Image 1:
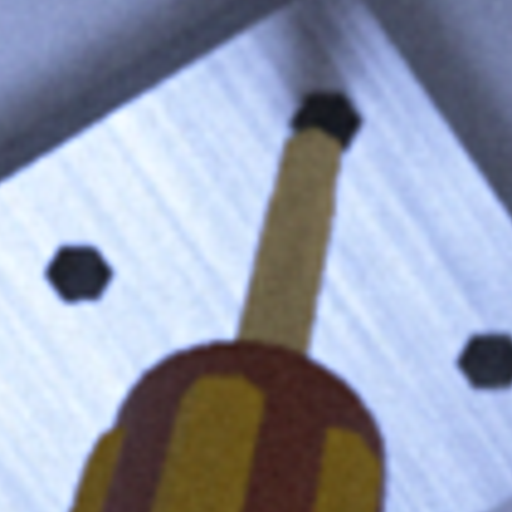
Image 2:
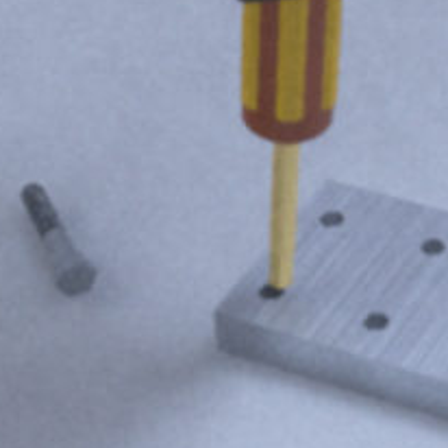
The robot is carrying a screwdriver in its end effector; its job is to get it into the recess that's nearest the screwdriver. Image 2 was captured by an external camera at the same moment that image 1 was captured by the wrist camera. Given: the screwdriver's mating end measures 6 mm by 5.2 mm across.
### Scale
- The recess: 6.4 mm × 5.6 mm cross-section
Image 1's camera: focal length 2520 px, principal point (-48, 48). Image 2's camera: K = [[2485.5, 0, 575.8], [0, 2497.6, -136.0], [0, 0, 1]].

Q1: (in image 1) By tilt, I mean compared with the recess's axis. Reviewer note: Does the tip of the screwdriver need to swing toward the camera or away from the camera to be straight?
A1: The tip needs to swing 4.1° away from the camera.
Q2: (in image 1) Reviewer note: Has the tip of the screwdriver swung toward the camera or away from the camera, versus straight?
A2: The tip has swung 4.1° toward the camera.
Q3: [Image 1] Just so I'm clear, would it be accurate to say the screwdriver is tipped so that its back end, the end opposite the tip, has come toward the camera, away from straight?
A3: No
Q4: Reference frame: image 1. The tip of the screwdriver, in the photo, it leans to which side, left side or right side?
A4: right
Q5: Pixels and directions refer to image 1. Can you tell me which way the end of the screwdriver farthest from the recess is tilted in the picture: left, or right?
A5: Left
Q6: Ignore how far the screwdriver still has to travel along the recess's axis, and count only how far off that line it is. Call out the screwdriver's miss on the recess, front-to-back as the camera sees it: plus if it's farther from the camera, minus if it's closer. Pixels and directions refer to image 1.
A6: +1.9 mm
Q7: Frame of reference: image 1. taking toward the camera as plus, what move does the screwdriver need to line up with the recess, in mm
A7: +1.9 mm
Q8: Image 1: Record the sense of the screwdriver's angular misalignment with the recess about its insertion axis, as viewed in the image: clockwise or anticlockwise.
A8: anticlockwise
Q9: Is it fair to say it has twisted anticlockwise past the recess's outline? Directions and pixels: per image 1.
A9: Yes
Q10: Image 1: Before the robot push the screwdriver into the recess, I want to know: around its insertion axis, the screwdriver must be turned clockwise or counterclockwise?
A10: Clockwise
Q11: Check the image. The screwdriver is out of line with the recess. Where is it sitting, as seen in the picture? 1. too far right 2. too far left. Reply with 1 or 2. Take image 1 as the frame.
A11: 2
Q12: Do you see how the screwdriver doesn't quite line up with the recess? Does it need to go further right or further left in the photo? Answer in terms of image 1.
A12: It needs to go further right.
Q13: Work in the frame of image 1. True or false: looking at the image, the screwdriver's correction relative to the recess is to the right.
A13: True
